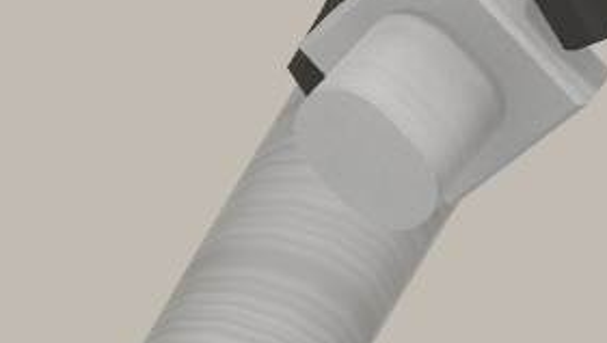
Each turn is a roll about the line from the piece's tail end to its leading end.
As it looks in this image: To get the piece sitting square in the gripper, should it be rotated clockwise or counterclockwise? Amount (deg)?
16° clockwise

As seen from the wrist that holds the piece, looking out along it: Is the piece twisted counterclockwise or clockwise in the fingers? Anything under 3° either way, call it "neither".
Clockwise
